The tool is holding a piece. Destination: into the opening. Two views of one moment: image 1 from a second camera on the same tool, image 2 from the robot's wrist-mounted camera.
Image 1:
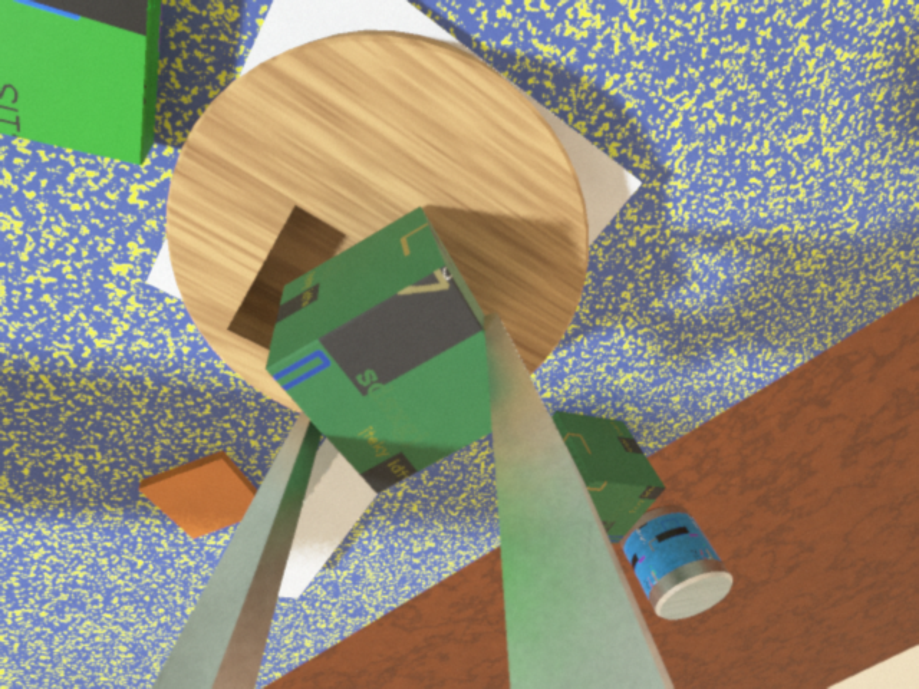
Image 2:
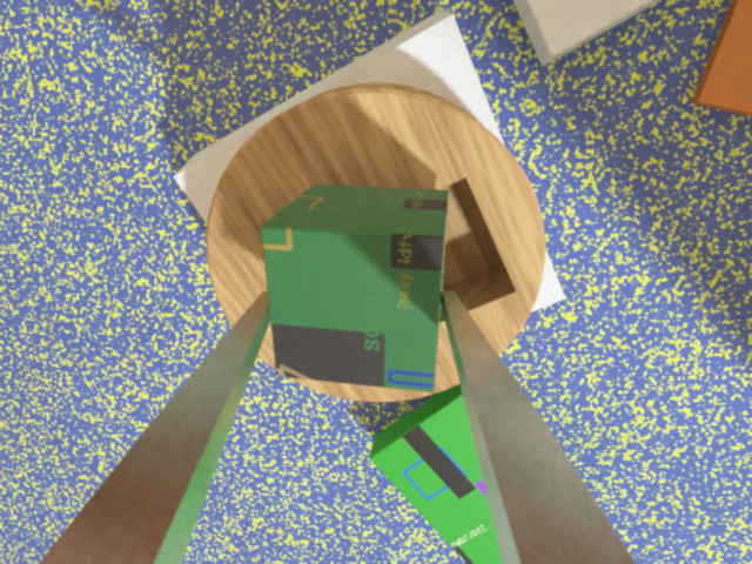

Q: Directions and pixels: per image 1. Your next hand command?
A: Tilt the piece's back end 5.8° left and 3.5° away from the camera, pivoting on its leading end. Twist it 27.7° counterclockwise, as seen from its back end. Shift the piece 18.4 mm left and 7.3 mm away from the camera. Then slide it straight in.
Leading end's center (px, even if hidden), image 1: [393, 306]
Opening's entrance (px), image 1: [331, 309]
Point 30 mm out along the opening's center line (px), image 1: [316, 361]
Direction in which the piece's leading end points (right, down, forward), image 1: [-0.17, -0.48, 0.86]
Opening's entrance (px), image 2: [430, 265]
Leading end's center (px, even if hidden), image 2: [379, 250]
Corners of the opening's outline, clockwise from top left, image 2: [341, 237], [465, 177], [516, 291], [400, 339]
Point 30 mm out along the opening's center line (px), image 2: [436, 304]
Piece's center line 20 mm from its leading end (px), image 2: [369, 272]
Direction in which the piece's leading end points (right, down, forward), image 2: [0.16, -0.41, 0.90]
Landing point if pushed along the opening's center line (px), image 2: [380, 246]
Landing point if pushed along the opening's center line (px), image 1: [393, 300]
